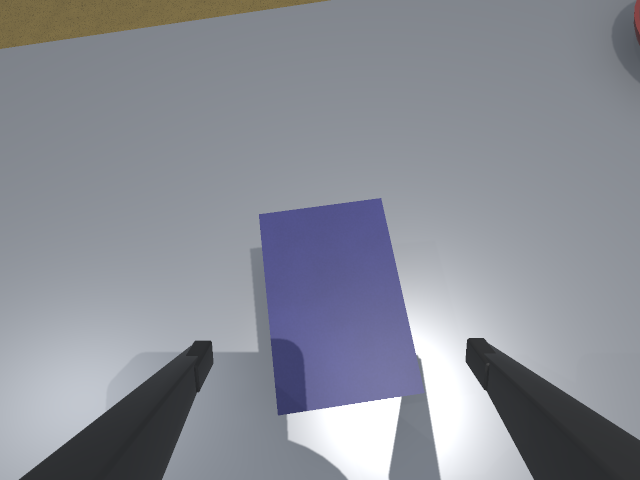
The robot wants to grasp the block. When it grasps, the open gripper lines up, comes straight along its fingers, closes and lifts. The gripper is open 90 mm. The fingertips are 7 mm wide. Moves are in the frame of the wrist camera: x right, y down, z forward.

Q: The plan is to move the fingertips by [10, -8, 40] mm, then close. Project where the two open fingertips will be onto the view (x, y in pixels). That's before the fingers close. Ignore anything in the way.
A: [258, 311] and [456, 309]

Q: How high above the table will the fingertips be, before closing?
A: 33 mm

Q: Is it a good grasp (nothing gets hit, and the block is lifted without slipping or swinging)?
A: Yes.

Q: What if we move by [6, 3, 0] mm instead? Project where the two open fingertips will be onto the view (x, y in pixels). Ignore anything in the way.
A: [231, 361] and [483, 359]

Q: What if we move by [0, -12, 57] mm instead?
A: [243, 296] and [423, 295]

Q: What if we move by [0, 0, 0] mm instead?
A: [213, 352] and [465, 350]

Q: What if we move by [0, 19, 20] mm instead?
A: [226, 385] and [448, 384]

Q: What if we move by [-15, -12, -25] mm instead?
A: [139, 336] and [445, 333]

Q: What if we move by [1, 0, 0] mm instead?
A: [216, 352] and [469, 350]

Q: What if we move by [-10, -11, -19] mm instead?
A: [165, 334] and [455, 331]

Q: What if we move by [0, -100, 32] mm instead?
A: [232, 101] and [439, 99]
